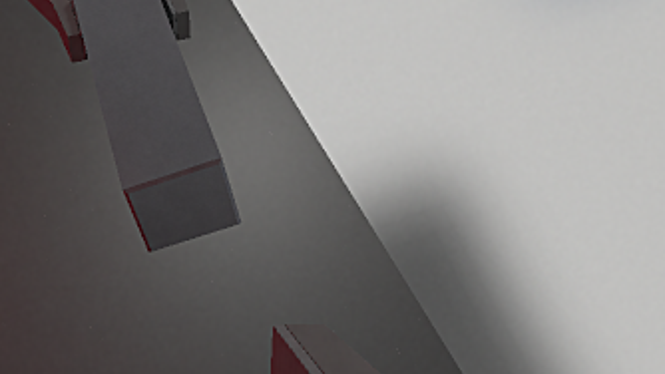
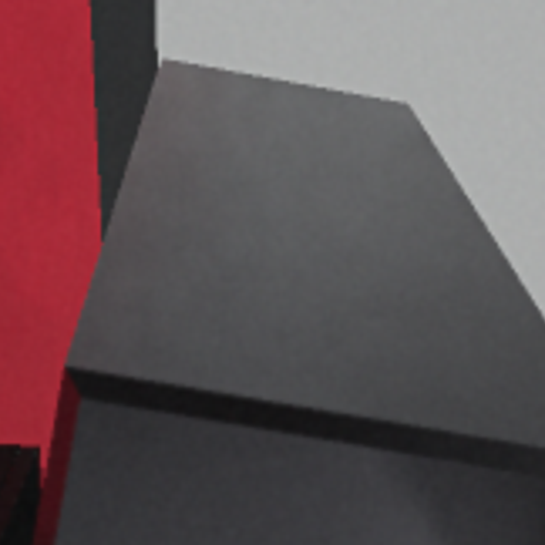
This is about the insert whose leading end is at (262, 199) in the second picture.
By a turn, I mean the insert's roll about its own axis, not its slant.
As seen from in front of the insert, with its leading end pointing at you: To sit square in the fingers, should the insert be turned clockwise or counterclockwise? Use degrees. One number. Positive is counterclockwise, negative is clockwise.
-10.8
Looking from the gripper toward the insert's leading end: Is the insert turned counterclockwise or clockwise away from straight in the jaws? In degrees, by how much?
Clockwise, 10.8°
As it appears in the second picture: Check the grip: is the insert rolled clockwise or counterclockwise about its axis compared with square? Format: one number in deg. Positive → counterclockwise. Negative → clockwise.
-10.8
